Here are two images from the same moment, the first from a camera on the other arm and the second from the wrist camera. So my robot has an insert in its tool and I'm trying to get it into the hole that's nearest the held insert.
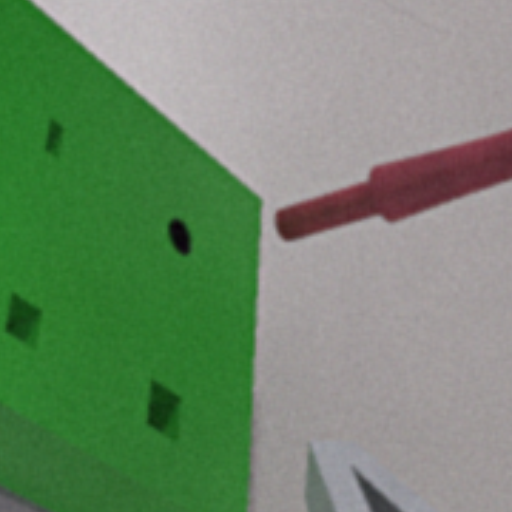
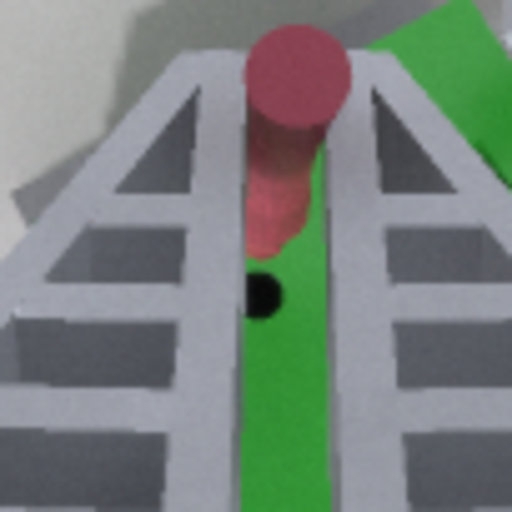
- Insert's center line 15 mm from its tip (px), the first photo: (419, 183)
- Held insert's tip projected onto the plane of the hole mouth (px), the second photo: (263, 266)
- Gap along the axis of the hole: 12 mm
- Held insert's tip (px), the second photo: (261, 238)
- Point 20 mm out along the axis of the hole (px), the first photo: (348, 177)
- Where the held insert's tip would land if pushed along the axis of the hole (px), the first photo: (190, 257)

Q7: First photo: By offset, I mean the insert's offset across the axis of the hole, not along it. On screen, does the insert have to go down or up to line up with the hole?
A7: Up

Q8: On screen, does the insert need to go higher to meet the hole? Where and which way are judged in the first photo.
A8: Yes
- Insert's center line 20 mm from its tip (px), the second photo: (275, 178)
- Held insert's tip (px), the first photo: (283, 225)
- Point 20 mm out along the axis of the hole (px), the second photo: (254, 248)
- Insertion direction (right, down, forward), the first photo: [-0.74, 0.30, 0.60]

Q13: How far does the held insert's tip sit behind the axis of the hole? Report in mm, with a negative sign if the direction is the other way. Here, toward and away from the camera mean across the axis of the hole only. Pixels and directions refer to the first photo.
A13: +1

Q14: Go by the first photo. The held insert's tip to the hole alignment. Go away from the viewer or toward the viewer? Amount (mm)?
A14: 1 mm toward
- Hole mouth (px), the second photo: (258, 295)
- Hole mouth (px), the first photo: (180, 236)

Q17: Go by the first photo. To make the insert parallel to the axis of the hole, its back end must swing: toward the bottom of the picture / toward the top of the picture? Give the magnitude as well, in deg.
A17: 1.1° up

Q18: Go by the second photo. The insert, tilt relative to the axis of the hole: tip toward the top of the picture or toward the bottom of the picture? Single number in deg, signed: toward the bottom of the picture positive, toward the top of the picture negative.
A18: 0.0
